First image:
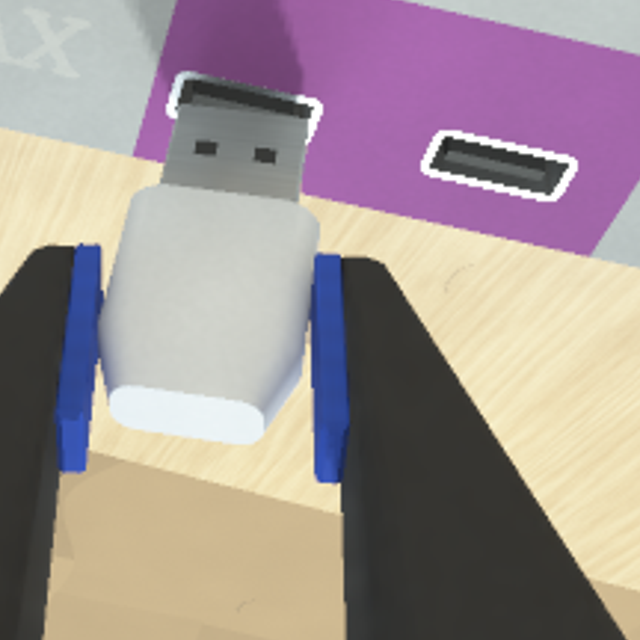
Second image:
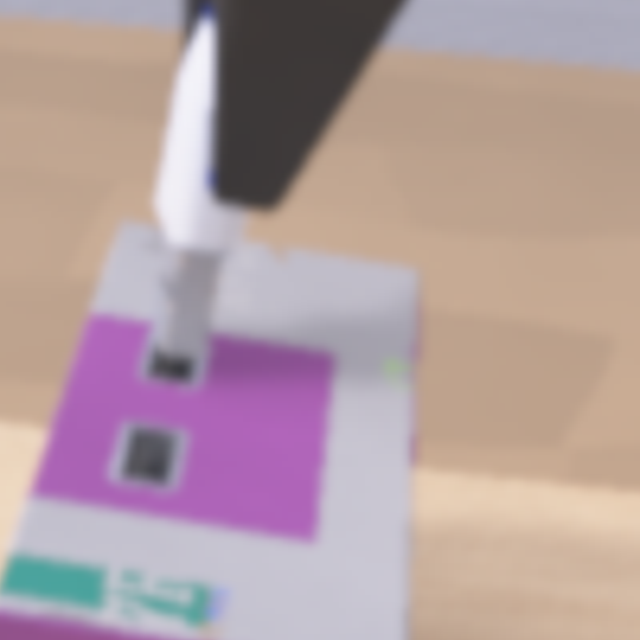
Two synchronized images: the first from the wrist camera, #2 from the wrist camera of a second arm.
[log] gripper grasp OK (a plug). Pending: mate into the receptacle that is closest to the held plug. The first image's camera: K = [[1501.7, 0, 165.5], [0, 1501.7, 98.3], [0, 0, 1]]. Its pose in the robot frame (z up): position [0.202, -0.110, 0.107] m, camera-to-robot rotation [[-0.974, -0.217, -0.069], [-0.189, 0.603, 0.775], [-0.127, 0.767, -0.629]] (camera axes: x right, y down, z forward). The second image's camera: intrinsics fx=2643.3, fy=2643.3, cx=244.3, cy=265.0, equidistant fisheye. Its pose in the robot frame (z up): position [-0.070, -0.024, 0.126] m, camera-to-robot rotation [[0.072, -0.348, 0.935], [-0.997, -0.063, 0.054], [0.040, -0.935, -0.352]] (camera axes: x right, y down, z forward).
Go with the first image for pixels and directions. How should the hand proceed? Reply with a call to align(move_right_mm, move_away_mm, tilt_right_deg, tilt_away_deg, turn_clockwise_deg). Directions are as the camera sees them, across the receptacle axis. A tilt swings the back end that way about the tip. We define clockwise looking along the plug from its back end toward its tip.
align(-0.1, -0.1, 4, 3, 11)

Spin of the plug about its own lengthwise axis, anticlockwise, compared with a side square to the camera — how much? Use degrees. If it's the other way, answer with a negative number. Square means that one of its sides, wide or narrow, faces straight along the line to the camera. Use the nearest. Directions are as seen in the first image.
6

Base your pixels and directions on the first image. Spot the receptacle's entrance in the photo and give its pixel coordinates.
(243, 109)

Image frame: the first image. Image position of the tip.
(243, 127)

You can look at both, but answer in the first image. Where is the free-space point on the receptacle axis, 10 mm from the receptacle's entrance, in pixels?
(236, 188)

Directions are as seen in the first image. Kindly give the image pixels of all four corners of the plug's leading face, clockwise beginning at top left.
(179, 101), (309, 117), (306, 153), (178, 136)

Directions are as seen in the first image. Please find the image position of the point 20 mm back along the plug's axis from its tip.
(210, 289)

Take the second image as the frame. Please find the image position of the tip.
(176, 338)

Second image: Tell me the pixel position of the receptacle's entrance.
(174, 357)

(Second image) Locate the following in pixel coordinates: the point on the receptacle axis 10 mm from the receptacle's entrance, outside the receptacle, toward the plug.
(187, 269)

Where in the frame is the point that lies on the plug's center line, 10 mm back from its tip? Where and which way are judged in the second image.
(193, 248)

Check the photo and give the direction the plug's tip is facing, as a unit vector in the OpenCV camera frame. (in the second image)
[-0.19, 0.94, 0.29]

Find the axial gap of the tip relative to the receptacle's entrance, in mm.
2

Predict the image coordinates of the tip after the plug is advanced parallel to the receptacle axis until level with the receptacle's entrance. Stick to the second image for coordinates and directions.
(173, 357)

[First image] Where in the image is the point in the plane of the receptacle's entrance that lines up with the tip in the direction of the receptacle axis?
(244, 110)
